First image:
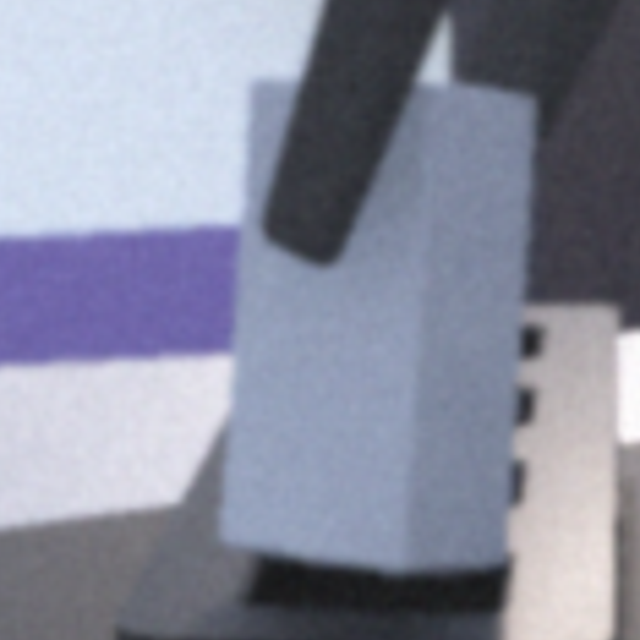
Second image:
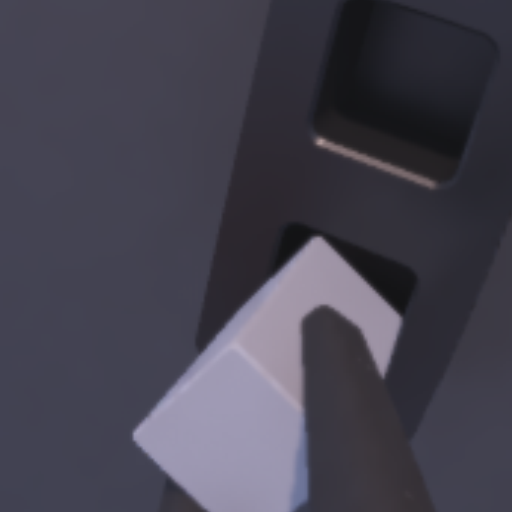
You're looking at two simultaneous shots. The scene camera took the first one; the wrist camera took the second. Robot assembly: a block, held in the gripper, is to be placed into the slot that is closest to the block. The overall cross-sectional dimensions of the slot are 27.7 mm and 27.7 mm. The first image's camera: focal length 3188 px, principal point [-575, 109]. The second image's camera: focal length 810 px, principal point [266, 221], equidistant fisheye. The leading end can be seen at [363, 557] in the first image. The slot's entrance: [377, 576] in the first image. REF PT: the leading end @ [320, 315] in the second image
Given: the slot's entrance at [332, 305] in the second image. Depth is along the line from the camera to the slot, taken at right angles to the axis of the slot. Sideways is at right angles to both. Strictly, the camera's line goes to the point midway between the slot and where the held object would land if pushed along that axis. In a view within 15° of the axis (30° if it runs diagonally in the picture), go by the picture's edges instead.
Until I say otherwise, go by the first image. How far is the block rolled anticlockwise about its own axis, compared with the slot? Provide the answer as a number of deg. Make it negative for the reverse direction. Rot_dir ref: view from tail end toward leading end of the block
-26
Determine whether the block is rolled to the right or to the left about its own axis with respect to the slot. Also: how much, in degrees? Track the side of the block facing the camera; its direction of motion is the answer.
left, 26°
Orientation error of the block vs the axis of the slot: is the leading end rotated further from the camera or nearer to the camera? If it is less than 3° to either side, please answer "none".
nearer
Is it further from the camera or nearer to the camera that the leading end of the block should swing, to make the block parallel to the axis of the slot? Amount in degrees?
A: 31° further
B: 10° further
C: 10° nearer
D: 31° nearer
B
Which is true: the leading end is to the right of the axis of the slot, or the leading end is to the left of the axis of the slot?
left
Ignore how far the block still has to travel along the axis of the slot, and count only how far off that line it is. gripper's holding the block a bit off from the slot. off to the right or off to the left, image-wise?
to the left
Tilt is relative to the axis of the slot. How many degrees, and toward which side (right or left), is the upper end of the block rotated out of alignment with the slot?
5° to the right
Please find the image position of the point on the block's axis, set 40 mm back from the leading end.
[384, 207]
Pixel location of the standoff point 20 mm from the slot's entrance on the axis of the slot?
[372, 404]
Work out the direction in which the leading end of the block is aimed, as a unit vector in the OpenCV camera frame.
[-0.07, 1.00, -0.03]
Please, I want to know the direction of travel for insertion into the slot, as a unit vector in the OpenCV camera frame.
[0.06, 0.99, 0.11]
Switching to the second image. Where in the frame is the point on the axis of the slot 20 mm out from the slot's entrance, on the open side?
[297, 358]
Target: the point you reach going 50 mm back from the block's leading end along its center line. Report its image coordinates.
[246, 439]
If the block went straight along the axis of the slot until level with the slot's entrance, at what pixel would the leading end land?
[324, 309]
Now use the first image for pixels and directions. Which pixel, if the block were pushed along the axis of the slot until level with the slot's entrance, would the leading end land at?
[363, 579]
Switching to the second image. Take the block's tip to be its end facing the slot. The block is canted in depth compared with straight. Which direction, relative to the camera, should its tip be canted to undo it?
Toward the camera
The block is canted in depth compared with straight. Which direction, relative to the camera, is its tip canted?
Away from the camera
